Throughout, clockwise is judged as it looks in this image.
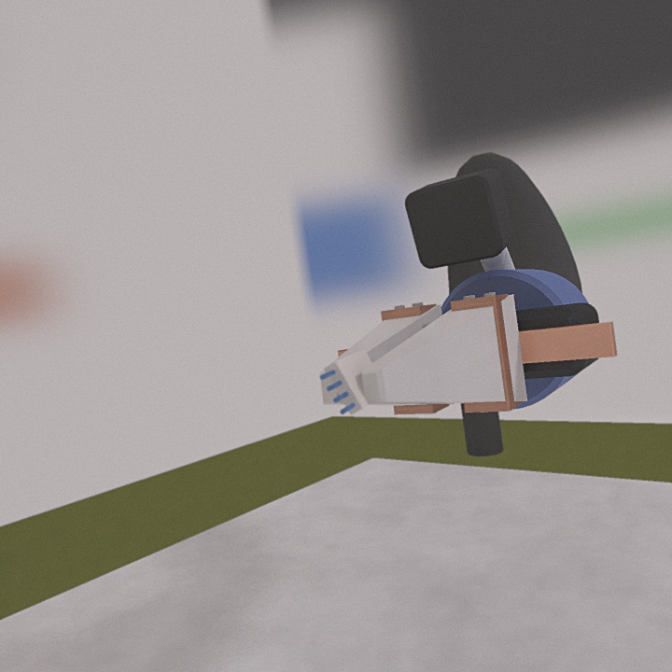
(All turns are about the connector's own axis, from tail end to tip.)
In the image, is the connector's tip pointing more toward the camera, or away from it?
Toward
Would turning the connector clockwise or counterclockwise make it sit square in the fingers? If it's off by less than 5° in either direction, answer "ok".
Clockwise
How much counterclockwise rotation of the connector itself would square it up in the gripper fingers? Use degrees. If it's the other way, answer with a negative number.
-23
